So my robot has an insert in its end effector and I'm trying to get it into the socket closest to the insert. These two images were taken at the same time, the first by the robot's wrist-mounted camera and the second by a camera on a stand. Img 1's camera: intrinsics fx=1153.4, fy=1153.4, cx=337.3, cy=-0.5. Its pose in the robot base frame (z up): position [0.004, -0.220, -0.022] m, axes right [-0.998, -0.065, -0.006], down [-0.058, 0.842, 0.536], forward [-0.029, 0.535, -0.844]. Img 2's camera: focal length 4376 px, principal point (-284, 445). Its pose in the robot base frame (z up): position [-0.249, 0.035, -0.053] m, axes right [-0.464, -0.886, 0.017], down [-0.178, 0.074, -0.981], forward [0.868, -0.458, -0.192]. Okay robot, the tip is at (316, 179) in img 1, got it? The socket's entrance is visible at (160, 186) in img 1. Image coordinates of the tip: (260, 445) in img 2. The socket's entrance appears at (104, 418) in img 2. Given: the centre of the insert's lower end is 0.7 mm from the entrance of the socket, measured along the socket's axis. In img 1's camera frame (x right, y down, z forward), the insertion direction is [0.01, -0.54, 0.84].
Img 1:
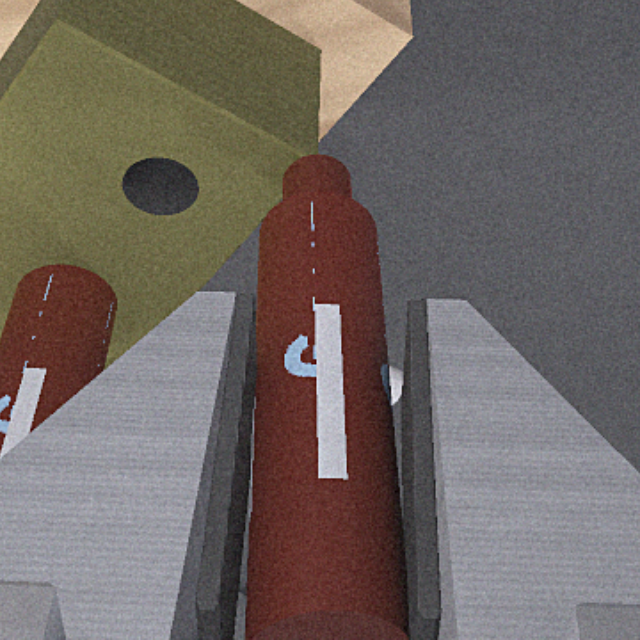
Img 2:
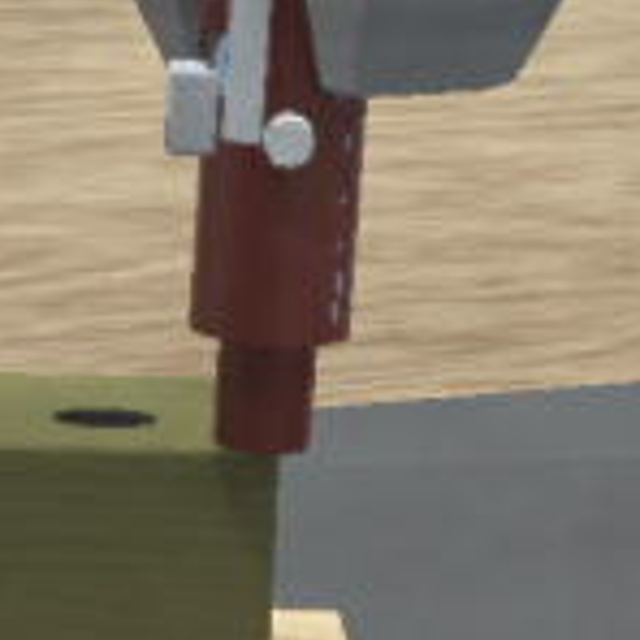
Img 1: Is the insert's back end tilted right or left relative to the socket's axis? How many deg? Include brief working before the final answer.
Tip at (316, 179)
30 mm back along its center line: (323, 426)
If it were straight, that would be at (308, 428)
The difference has a component of 14.0 px right
At about 12.4 px/mm, that's 14.0 / 12.4 = 1.1 mm
Its back end leans asin(1.1 / 30) = 2° that way, so its tip points left
Answer: 2° right
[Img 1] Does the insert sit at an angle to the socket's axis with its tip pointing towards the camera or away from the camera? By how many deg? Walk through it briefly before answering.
Tip at (316, 179)
30 mm back along its center line: (323, 426)
If it were straight, that would be at (308, 428)
The difference has a component of 2.6 px towards the camera
At about 8.1 px/mm, that's 2.6 / 8.1 = 0.3 mm
Its back end leans asin(0.3 / 30) = 1° that way, so its tip points away from the camera
Answer: 1° away
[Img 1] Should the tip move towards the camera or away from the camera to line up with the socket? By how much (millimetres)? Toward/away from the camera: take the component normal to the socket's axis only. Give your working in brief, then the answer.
Img 1: tip at (316, 179), socket at (160, 186)
Img 2: tip at (260, 445), socket at (104, 418)
Let g be the gap along the axis, d the offset away from img 1's camera, and s the offset to the right in img 1
s ≈ 15.9 mm
In img 1 it looks -3.5 mm out along the axis: 0.67 g + 0.73 d - 0.07 s = -3.5
In img 2 it looks -1.5 mm out along the axis: 0.98 g - 0.09 d - 0.16 s = -1.5
Solving: g = 0.7 mm, d = -3.9 mm
Answer: 3.9 mm away
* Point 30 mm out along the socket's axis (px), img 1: (110, 433)
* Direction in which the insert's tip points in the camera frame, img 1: [-0.03, -0.53, 0.85]
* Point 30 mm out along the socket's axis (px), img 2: (118, 10)
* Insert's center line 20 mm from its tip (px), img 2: (280, 165)
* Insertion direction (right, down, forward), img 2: [-0.02, 0.98, 0.19]
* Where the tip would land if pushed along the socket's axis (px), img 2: (260, 454)
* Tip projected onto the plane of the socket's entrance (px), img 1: (316, 174)
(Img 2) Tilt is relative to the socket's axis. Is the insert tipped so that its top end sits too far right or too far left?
right
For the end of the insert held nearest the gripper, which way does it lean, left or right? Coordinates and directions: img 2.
right
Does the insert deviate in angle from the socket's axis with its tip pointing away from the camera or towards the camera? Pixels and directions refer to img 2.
Away
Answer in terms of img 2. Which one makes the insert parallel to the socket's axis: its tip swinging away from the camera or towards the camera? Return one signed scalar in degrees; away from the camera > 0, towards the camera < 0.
-2
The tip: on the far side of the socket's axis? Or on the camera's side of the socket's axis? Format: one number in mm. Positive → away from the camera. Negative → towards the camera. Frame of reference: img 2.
-11.8
